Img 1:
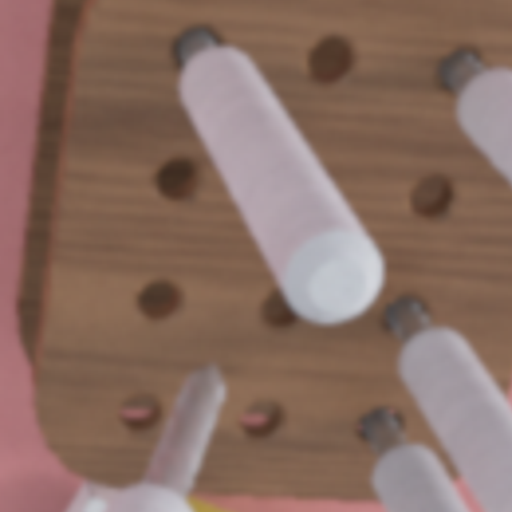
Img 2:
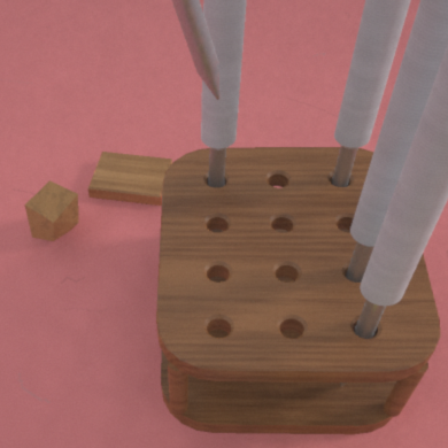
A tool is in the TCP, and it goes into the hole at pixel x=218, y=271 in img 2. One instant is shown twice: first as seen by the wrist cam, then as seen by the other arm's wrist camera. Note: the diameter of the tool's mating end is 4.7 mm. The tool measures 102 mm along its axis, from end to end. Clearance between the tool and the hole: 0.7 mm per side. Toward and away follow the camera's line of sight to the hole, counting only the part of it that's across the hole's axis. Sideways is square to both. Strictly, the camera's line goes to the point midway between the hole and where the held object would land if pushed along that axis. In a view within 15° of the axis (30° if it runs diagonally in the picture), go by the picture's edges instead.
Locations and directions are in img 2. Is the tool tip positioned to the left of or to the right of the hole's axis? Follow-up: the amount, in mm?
2.1 mm left
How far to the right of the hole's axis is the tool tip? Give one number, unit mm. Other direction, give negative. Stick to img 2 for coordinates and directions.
-2.1
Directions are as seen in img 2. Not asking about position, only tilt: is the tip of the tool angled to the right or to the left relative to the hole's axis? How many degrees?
19.8 degrees right
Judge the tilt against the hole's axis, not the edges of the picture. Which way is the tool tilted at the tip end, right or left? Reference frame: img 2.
Right
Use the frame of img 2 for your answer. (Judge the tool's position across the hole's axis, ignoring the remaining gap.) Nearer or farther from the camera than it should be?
farther
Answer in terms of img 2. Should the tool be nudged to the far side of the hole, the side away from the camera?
No
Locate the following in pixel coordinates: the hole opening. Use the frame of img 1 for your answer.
(159, 302)
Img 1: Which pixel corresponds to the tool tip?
(213, 365)
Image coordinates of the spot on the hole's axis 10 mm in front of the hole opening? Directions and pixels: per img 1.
(170, 333)
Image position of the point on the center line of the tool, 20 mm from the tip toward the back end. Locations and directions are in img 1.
(185, 438)
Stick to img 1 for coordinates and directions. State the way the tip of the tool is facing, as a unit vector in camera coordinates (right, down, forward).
[0.25, -0.44, 0.86]
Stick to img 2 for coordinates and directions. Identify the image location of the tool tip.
(218, 98)
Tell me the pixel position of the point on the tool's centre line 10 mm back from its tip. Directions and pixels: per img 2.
(203, 53)
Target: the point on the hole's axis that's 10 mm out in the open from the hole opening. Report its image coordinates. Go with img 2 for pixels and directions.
(219, 243)
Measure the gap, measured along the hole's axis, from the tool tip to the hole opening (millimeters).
41.1
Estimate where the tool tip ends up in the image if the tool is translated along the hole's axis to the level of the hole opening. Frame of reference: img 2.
(211, 242)
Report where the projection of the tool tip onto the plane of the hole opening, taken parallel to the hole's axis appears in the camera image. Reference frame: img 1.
(158, 232)
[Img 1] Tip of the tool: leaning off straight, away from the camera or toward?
Away
